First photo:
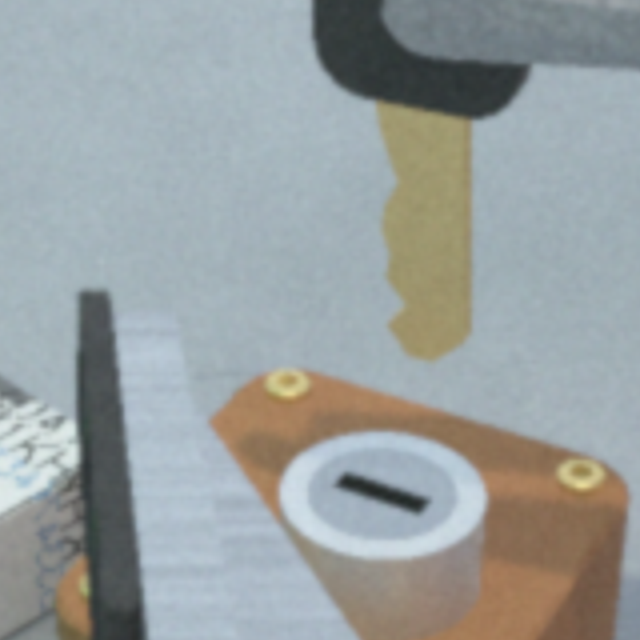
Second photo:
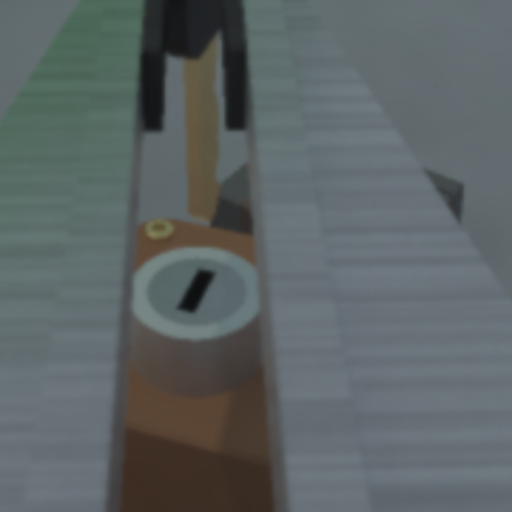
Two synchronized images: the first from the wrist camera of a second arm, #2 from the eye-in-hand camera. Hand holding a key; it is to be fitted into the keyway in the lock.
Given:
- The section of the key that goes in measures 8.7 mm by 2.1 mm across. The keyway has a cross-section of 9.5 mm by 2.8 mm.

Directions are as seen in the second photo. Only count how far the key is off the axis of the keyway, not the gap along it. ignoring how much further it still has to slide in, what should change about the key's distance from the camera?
make it farther
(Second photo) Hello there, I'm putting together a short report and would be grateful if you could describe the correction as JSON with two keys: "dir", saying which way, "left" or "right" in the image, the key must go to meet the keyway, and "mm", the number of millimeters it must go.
{"dir": "left", "mm": 1}
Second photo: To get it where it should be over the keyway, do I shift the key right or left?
left
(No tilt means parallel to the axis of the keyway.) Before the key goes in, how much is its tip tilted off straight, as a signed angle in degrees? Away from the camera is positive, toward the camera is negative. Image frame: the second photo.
-2°
